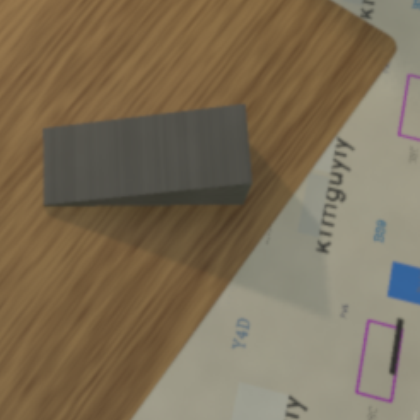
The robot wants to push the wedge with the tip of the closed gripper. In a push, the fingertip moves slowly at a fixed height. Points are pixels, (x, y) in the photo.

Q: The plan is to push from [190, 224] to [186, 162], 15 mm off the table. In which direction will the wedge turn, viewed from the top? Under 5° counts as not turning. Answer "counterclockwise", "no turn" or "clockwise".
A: counterclockwise
